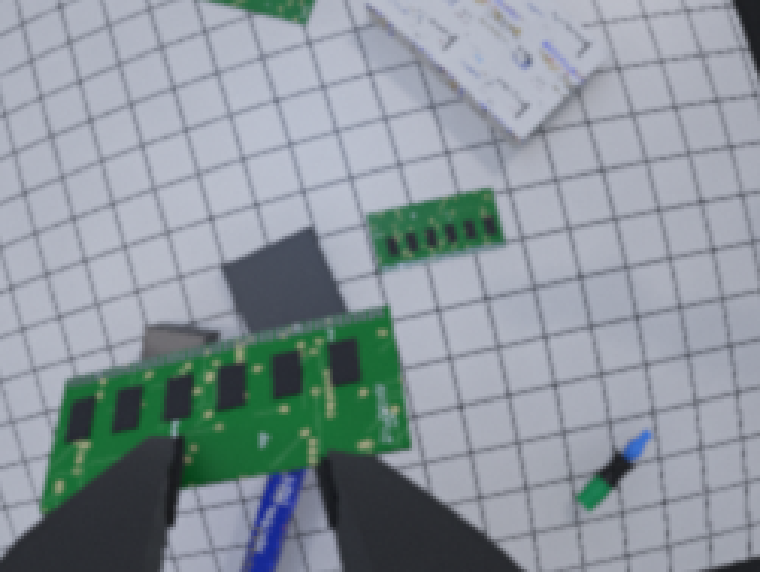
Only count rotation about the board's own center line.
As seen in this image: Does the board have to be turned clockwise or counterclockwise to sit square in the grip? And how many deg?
Clockwise, 20°
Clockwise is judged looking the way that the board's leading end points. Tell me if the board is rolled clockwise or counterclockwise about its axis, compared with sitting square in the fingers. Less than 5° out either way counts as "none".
Counterclockwise
